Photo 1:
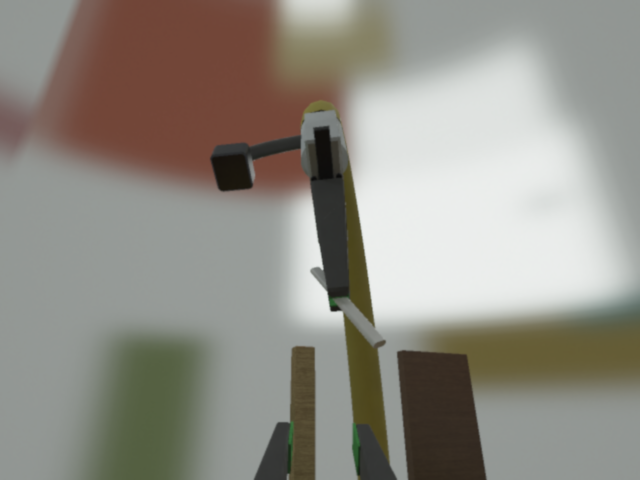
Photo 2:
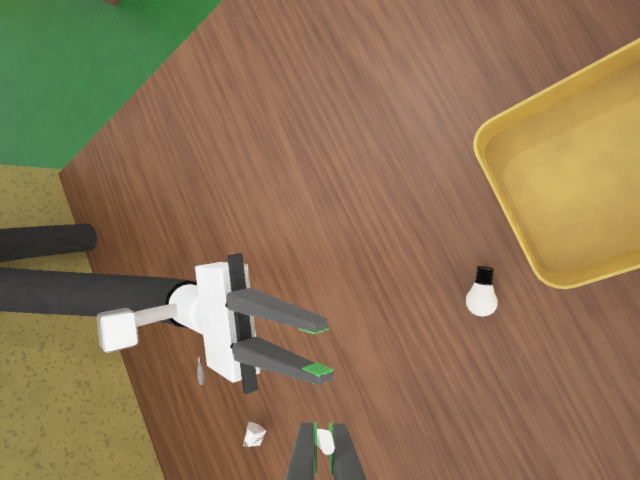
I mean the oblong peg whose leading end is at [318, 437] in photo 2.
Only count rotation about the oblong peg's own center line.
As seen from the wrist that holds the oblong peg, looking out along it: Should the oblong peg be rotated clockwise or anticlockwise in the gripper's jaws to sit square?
Clockwise
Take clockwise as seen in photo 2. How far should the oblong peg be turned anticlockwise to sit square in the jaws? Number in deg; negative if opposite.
-14
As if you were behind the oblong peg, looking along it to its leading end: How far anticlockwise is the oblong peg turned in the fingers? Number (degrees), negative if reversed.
14
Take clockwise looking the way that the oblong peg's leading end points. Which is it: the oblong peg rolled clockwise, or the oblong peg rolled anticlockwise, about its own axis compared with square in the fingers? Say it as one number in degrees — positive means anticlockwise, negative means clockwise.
14
